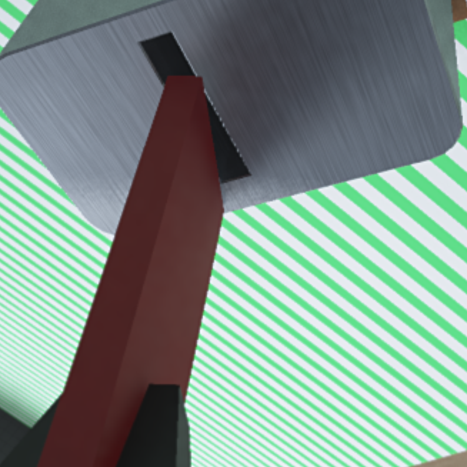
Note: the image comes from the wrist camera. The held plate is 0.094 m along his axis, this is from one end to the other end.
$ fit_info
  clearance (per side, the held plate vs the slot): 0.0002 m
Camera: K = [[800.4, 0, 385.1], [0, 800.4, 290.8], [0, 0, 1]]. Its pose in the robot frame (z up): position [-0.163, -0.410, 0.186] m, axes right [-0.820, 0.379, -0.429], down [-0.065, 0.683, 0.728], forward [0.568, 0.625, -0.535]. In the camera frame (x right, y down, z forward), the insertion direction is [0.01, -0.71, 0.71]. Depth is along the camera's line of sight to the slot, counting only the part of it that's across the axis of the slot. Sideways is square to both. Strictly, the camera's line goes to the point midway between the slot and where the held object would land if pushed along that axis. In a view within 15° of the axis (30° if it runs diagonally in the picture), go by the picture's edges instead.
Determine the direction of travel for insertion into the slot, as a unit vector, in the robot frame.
[0.44, -0.03, -0.90]

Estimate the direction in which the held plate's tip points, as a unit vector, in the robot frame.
[0.44, -0.08, -0.90]

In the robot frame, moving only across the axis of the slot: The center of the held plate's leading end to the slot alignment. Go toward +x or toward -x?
-x

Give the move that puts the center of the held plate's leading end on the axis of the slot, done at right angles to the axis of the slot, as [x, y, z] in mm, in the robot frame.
[-2.8, -6.0, -1.1]

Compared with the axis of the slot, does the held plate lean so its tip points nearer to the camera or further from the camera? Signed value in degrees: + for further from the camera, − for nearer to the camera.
-2

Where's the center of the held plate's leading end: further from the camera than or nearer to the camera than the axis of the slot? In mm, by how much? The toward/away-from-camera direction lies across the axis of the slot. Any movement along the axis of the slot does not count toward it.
Further, 6.4 mm

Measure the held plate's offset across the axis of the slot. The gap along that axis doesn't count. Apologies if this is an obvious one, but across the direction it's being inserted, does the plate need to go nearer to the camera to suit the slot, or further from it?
nearer

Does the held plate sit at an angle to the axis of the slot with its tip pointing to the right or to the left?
Left

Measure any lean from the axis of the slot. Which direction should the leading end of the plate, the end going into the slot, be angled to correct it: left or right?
right

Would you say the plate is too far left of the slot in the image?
No

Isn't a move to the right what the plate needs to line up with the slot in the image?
No

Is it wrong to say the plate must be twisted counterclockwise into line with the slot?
No

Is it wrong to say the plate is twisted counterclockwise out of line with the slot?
Yes
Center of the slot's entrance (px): (198, 113)
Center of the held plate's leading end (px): (198, 147)
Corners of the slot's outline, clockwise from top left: (139, 43), (171, 32), (249, 174), (221, 182)
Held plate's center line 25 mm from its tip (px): (178, 226)
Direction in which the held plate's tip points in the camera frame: [0.00, -0.73, 0.68]
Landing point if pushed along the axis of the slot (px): (200, 139)
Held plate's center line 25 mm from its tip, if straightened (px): (175, 222)
